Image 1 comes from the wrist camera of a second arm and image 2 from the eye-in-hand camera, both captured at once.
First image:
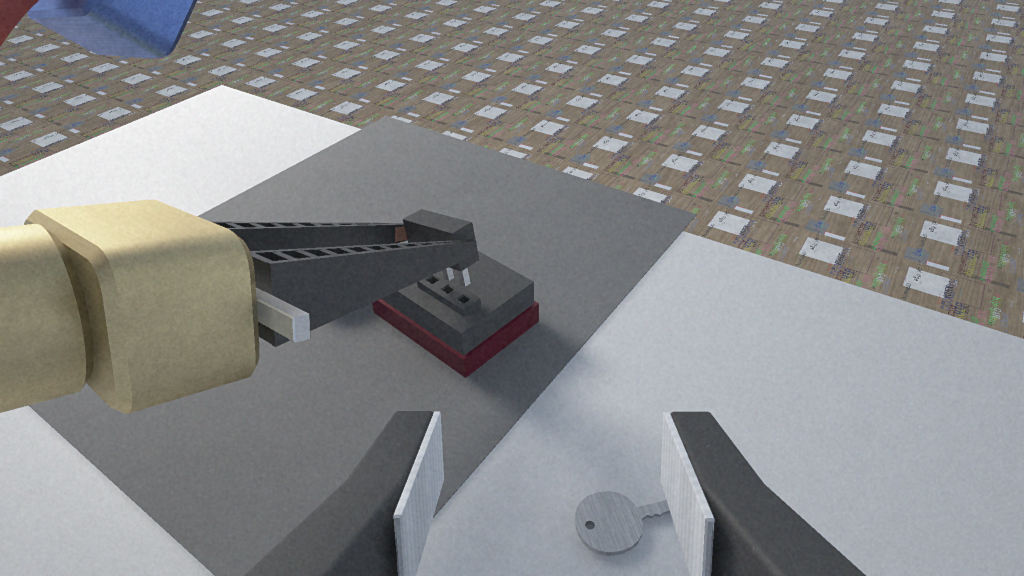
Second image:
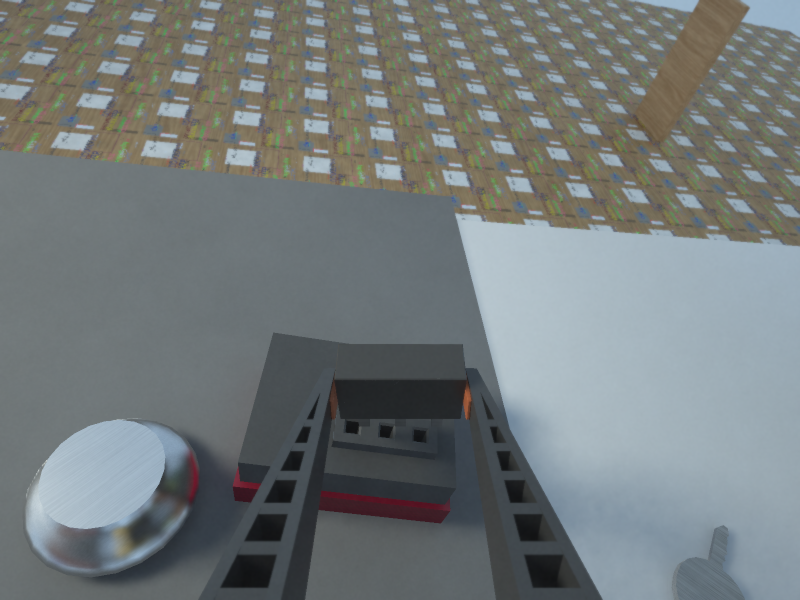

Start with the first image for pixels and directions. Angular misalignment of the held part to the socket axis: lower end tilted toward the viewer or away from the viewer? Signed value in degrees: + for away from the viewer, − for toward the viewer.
-10
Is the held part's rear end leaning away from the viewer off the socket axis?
yes
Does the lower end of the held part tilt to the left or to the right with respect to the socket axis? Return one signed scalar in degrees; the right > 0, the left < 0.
5
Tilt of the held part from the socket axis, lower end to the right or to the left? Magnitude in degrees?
5° right
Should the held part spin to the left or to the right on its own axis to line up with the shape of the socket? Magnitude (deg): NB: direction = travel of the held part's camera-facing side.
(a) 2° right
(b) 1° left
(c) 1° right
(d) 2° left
d
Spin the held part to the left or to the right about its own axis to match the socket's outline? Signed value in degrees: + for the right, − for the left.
-2
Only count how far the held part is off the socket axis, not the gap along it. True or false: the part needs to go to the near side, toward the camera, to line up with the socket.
False
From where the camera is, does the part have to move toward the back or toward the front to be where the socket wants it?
back
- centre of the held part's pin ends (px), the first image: x=449, y=278
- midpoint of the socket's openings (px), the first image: x=447, y=288
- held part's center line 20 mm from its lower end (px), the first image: x=441, y=243
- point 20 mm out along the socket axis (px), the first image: x=444, y=258
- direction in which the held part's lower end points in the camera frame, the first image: [0.14, 0.85, 0.50]
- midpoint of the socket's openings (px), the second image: x=386, y=430
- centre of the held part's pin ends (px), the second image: x=400, y=421
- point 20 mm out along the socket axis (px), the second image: x=397, y=401
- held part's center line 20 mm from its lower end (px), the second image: x=400, y=387
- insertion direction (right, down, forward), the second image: [-0.19, 0.65, 0.73]
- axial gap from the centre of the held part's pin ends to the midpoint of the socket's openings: 9 mm
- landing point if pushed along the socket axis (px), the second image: x=395, y=434
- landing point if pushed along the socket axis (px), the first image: x=450, y=292
